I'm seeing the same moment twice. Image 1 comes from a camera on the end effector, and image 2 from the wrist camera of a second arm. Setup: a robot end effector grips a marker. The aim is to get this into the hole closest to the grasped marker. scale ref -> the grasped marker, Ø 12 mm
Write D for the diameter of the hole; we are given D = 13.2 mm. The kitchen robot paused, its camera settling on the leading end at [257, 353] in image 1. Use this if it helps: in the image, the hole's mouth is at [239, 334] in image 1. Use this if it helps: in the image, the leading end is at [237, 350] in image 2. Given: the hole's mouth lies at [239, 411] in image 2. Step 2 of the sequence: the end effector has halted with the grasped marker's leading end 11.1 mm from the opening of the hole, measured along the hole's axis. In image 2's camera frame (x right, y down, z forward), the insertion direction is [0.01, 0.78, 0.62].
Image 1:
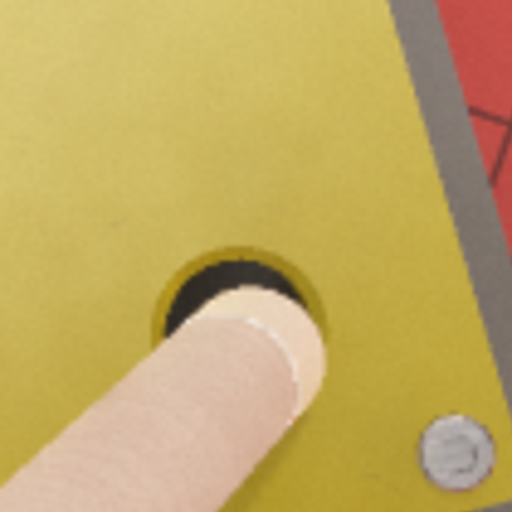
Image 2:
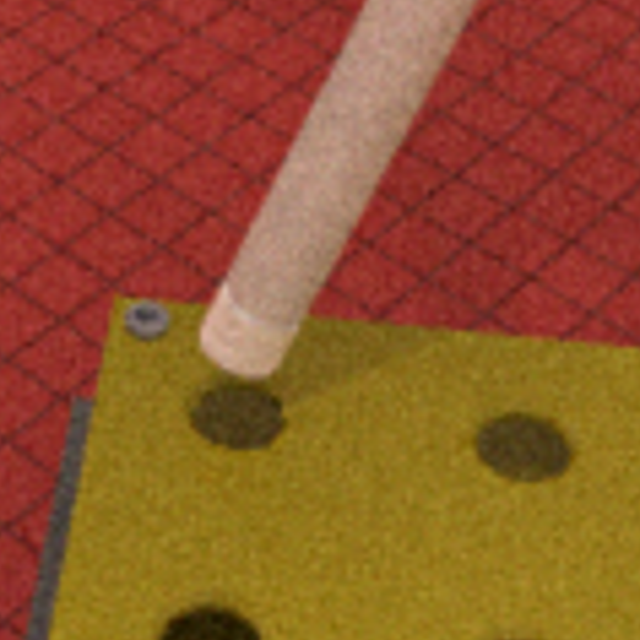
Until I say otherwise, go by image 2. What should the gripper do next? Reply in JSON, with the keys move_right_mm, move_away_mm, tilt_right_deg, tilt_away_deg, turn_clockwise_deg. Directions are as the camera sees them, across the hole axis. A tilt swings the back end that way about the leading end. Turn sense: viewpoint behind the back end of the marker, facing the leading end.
{"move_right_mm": 0.8, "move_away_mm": -1.1, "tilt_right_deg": -19, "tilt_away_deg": -4, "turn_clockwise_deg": 0}

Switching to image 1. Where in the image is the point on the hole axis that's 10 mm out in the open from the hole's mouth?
[244, 343]

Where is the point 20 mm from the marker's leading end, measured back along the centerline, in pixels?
[194, 417]

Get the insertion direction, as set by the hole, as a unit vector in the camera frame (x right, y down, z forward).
[0.04, -0.03, 1.00]

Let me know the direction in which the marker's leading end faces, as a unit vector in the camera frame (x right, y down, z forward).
[0.32, -0.19, 0.93]

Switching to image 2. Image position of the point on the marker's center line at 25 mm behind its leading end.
[305, 221]

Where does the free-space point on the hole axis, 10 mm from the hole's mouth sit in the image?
[242, 361]

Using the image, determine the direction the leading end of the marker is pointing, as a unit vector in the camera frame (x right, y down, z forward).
[-0.32, 0.76, 0.57]

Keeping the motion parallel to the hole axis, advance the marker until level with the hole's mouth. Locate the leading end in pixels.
[234, 405]

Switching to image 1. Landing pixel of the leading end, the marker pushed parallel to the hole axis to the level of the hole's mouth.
[251, 342]

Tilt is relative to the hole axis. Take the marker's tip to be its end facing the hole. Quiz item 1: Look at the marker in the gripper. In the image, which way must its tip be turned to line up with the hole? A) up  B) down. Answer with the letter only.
B

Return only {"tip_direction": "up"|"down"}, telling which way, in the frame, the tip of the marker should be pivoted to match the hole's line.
{"tip_direction": "down"}
